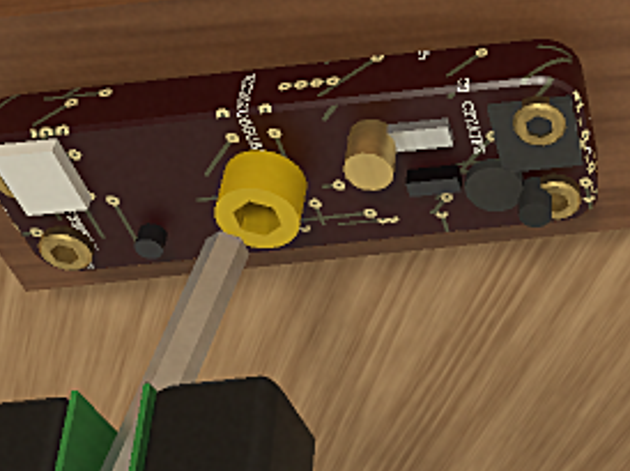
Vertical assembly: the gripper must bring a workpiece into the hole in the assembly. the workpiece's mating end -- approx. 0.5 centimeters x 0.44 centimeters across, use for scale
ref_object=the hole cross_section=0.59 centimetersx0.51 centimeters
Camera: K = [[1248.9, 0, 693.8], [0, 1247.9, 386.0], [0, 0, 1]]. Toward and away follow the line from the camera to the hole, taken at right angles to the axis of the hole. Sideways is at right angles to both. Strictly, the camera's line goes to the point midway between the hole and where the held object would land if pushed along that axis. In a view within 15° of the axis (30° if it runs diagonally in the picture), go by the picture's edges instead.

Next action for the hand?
Tilt the workpiece's tail end 7.5 degrees to the right and 4.2 degrees toward the viewer, pivoting on its tip. Shift the workpiece 2.5 mm to the right and 1.1 mm away from the viewer. Then push it straight in.
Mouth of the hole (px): [257, 218]
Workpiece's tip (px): [228, 244]
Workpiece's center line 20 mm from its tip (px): [171, 374]
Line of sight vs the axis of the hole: 44.5 degrees
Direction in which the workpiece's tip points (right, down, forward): [0.08, -0.78, 0.62]

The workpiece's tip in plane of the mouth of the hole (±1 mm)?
No
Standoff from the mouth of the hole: 6.5 mm
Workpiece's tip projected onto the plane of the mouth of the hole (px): [237, 207]
